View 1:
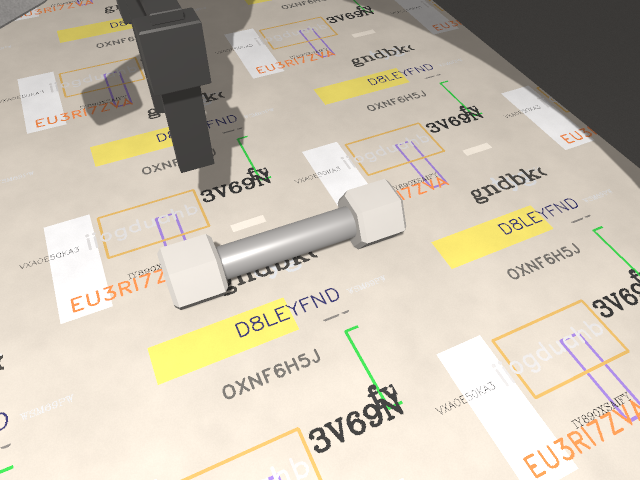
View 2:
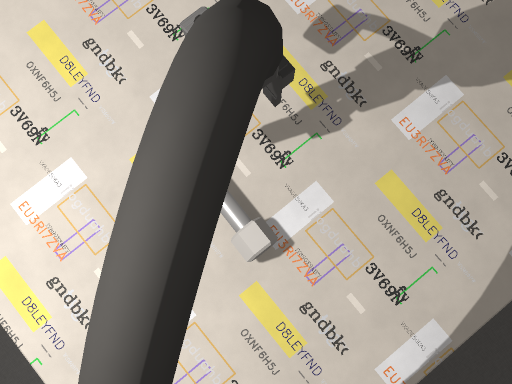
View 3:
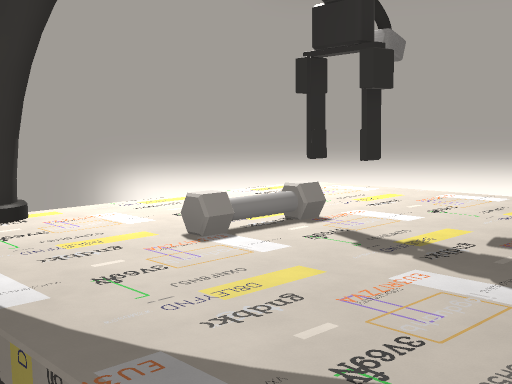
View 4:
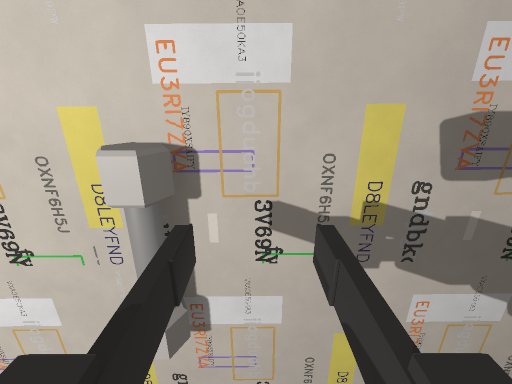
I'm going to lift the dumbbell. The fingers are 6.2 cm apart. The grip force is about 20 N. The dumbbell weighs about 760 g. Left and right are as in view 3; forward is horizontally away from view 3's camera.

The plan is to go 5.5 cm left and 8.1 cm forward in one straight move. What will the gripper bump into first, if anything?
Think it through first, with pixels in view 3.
Path of the gripper's tip: (342, 159) to (285, 156)
Height above the table: 7.1 cm to 7.1 cm
Nothing is in the way.
Answer: Nothing
